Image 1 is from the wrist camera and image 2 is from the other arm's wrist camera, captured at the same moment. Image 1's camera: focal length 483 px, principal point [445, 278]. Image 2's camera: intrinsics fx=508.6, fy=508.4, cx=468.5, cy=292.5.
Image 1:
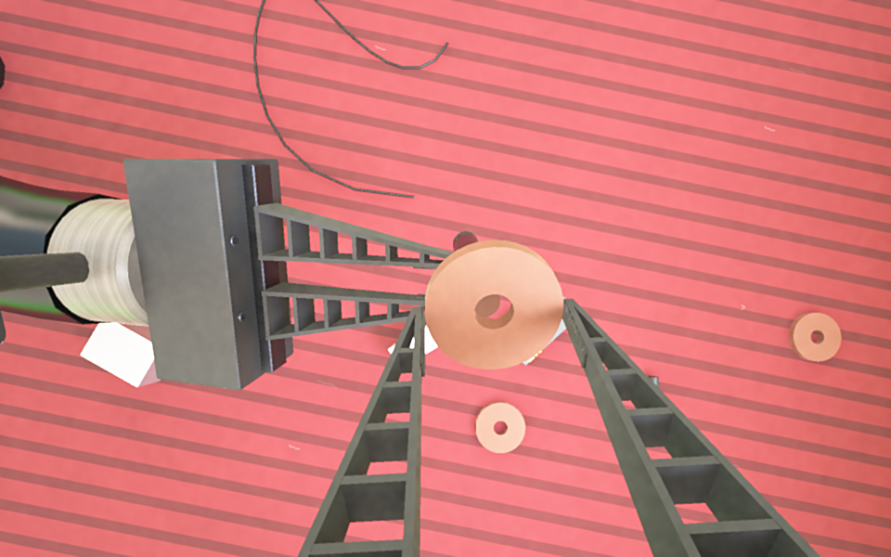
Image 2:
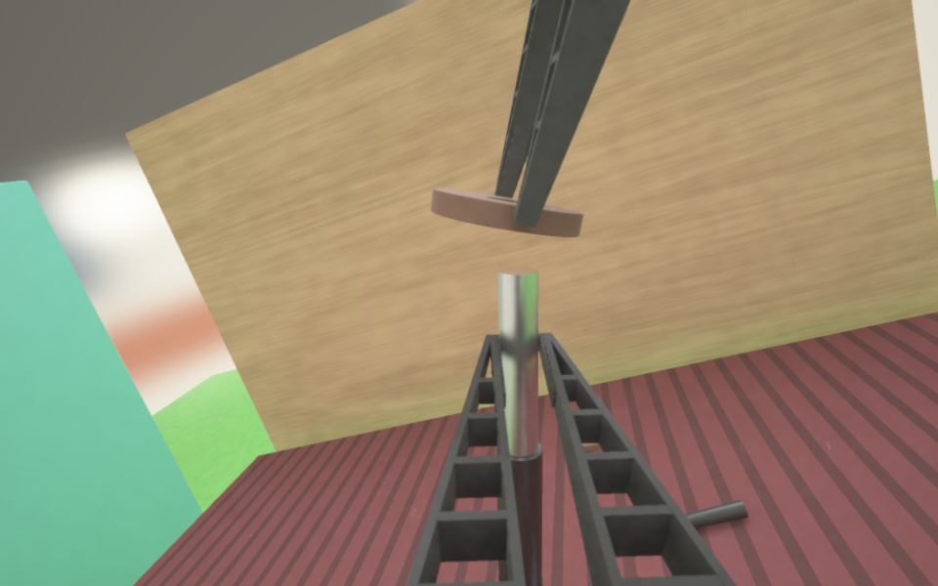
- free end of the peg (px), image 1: [483, 301]
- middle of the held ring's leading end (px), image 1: [491, 302]
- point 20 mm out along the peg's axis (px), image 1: [489, 319]
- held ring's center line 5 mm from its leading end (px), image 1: [493, 309]
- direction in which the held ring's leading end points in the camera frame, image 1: [-0.02, -0.42, 0.91]
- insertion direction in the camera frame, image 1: [-0.01, -0.24, 0.97]
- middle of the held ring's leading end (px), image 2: [504, 222]
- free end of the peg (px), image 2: [518, 270]
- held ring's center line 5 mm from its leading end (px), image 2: [507, 205]
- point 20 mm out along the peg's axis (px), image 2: [517, 204]
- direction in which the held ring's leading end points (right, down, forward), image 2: [-0.16, 0.96, 0.23]
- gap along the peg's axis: 14.6 mm
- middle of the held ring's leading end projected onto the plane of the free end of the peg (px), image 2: [504, 270]
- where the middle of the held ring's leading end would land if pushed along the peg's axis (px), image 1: [487, 290]
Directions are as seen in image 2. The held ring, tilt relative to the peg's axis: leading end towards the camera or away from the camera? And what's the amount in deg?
towards, 1 degree
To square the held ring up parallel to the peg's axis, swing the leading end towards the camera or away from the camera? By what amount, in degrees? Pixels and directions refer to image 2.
away, 1 degree
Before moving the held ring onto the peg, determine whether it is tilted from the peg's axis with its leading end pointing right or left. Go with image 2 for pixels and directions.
left
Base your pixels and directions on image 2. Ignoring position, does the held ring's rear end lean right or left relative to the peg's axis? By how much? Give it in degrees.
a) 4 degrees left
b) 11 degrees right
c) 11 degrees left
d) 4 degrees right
b
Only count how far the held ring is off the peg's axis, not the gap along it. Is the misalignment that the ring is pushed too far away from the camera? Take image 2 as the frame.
Yes
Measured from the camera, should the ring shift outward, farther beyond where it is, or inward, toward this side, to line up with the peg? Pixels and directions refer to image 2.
Inward
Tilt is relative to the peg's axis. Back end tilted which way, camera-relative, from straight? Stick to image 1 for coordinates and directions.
Away from the camera.
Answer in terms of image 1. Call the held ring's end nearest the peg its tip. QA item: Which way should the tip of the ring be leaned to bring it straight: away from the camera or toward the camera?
The tip should be leaned 10° away from the camera.
